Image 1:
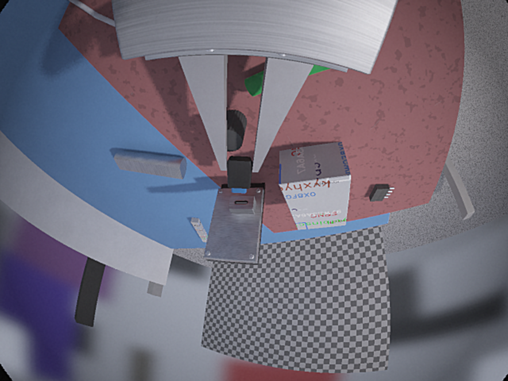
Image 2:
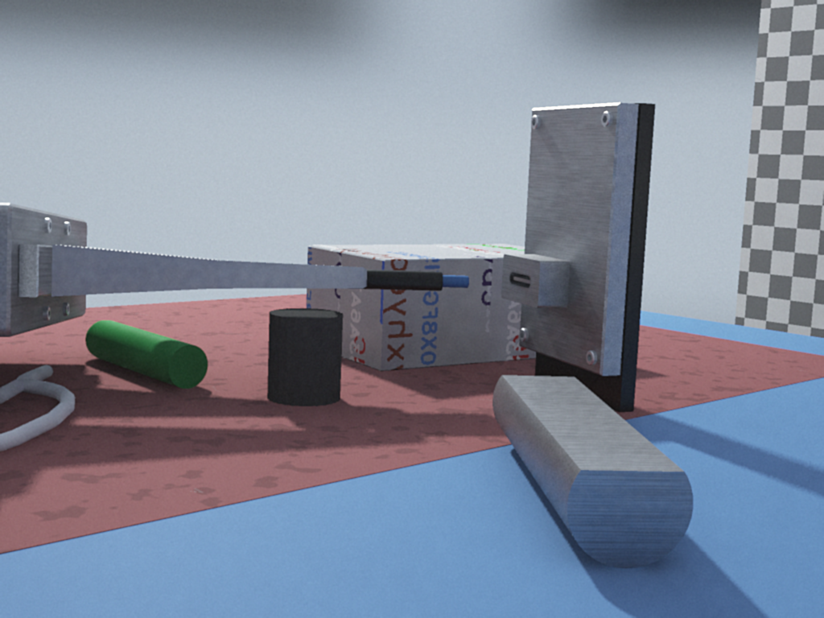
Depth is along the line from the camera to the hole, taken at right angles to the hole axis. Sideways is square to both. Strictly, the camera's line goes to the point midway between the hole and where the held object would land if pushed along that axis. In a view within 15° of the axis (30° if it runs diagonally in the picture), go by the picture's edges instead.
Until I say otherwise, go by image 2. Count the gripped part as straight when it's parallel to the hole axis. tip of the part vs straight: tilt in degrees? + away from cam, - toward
-15°
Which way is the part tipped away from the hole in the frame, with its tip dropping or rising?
dropping
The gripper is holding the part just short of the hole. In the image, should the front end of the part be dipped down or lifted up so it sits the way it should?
up
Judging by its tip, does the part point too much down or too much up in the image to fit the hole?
down
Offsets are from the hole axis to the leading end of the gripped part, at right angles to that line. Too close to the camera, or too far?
Too far.
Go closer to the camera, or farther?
Closer.
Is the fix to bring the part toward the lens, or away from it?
Toward the lens, 2.6 mm.
